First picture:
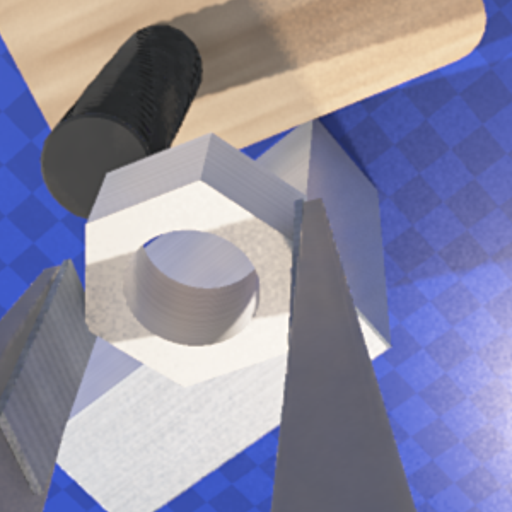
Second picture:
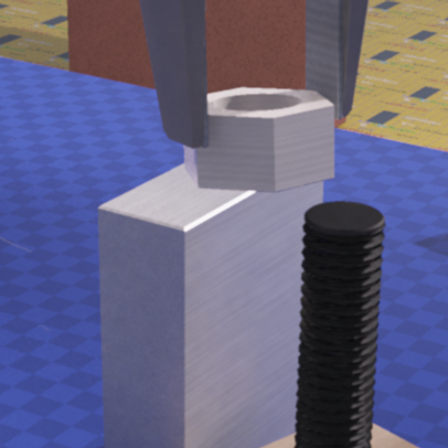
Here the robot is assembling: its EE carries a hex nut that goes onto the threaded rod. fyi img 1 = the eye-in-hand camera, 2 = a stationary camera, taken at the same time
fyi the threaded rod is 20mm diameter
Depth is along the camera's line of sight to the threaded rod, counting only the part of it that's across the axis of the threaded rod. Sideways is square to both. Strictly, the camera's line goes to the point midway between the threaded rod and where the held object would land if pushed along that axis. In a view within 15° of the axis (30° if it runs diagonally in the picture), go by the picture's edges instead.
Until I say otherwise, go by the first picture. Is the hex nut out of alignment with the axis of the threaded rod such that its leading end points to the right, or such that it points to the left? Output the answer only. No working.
left

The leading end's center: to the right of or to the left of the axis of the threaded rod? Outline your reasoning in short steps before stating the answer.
Leading end at [203, 234], threaded rod at [96, 169]
Gap along the axis ≈ 9.3 mm
Pushed straight on, it lands at [209, 214]
Its miss has a component of 122.1 px to the right
Scale that way ≈ 5.94 px/mm
Offset = 122.1 / 5.94 = 20.6 mm
=> right

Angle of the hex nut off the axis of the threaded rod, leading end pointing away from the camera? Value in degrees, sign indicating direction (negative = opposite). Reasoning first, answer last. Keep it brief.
If it were straight, the hex nut would be seen about 23° from end-on
It's seen about 30° from end-on
Its tail end leans 30 - 23 = 7° further from the camera, so its leading end points nearer to the camera
=> -7

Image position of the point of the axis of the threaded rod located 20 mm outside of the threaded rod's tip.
[69, 211]

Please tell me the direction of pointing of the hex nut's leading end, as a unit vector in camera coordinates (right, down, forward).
[0.04, -0.52, 0.85]

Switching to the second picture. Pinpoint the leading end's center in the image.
[258, 174]

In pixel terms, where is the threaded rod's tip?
[344, 215]

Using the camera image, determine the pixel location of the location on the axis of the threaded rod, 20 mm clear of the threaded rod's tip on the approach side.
[348, 134]

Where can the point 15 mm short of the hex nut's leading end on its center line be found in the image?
[257, 110]

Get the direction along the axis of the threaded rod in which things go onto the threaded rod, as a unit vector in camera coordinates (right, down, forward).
[-0.02, 0.88, 0.48]

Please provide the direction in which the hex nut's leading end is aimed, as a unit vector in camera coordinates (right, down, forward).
[0.03, 0.93, 0.36]

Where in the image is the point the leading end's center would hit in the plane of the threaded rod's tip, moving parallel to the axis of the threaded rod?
[257, 211]

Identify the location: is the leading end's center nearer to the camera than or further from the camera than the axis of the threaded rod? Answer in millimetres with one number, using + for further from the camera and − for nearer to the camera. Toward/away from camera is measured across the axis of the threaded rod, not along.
0.7

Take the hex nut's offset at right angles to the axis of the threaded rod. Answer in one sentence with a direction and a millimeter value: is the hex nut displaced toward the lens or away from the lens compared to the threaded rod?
It is displaced 0.7 mm away from the lens.
